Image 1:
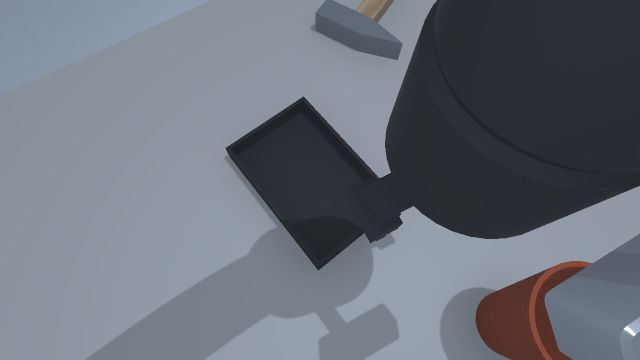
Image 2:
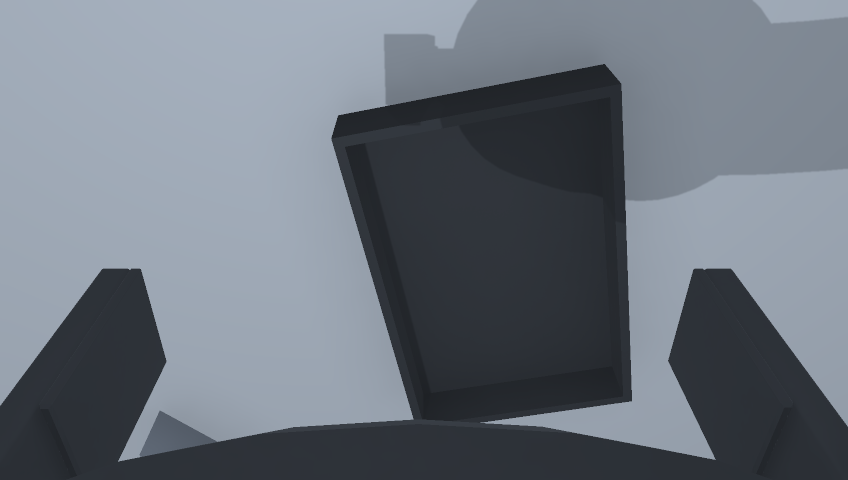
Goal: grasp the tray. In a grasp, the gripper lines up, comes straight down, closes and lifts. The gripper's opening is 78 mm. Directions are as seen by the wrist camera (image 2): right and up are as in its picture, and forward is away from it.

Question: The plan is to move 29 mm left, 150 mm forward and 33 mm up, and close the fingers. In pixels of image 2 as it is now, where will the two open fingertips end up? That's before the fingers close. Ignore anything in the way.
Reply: [245, 183] and [447, 183]

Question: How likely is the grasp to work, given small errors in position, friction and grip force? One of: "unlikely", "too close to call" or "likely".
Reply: likely
